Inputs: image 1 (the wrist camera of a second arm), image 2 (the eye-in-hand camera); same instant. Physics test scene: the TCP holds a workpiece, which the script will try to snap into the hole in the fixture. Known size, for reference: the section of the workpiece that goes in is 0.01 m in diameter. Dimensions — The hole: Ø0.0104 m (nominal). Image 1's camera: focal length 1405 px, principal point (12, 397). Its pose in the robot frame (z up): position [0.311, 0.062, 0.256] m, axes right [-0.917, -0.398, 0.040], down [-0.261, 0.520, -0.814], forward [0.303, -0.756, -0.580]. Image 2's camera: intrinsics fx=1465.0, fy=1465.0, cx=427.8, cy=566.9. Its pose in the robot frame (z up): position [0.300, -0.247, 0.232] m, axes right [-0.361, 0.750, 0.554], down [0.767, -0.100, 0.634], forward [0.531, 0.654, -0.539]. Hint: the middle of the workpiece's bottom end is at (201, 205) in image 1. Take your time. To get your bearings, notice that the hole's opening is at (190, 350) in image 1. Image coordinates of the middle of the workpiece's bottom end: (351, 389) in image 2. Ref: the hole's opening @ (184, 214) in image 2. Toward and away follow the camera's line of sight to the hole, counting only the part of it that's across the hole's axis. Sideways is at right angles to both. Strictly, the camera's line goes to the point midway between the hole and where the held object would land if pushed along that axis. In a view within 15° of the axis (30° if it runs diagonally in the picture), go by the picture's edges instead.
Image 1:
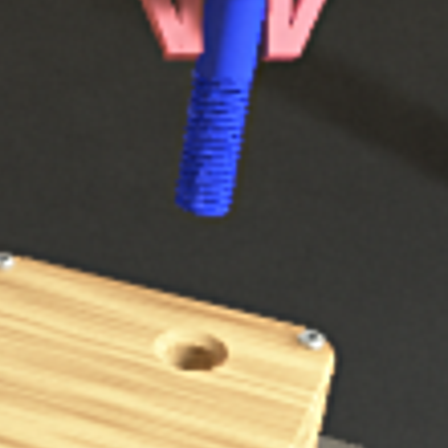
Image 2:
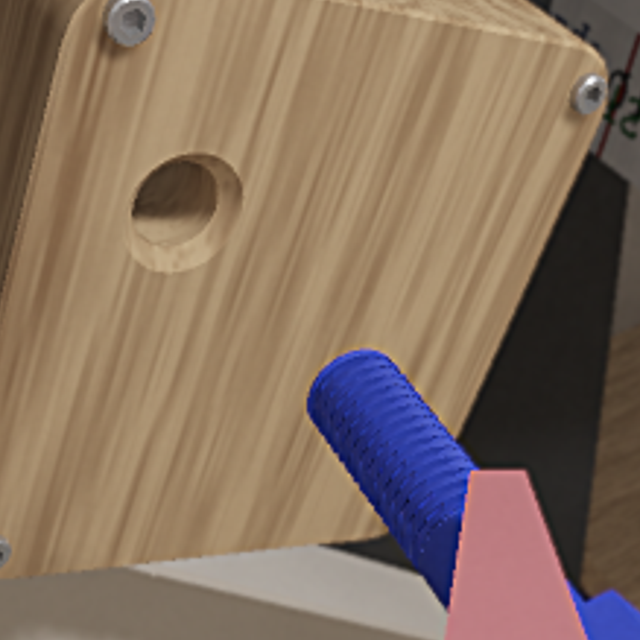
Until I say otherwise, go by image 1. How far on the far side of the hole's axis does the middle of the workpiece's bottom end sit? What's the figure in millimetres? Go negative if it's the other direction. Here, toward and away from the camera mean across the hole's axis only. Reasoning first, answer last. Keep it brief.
Image 1: tip at (201, 205), hole at (190, 350)
Image 2: tip at (351, 389), hole at (184, 214)
Let g be the gap along the axis, d the offset away from image 1's camera, and s the offset to the right in image 1
s ≈ -1.5 mm
In image 1 it looks 25.6 mm out along the axis: 0.84 g + 0.54 d = 25.6
In image 2 it looks 22.6 mm out along the axis: 0.66 g - 0.49 d - 0.58 s = 22.6
Solving: g = 31.6 mm, d = -1.8 mm
=> -1.8

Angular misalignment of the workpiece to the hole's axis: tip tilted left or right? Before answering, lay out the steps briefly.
Tip at (201, 205)
30 mm back along its center line: (229, 37)
If it were straight, that would be at (223, 43)
The difference has a component of 5.1 px right
At about 6.07 px/mm, that's 5.1 / 6.07 = 0.8 mm
Its tail end leans asin(0.8 / 30) = 2° that way, so its tip points left
=> Left

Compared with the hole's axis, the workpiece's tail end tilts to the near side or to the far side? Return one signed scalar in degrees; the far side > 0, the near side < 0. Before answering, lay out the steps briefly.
If it were straight, the workpiece would be seen about 63° from end-on
It's seen about 70° from end-on
Its tail end leans 70 - 63 = 7° to the far side, so its tip points to the near side
=> +7

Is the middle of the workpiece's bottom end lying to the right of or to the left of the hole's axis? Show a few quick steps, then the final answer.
Tip at (201, 205), hole at (190, 350)
Gap along the axis ≈ 31.7 mm
Pushed straight in, it lands at (182, 354)
Its miss has a component of 8.1 px left
Scale that way ≈ 5.28 px/mm
Offset = 8.1 / 5.28 = 1.5 mm
=> Left
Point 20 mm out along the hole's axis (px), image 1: (203, 258)
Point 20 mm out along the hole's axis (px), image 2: (277, 315)
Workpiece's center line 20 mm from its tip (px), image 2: (446, 517)
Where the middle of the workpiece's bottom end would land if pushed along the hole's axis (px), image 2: (198, 224)
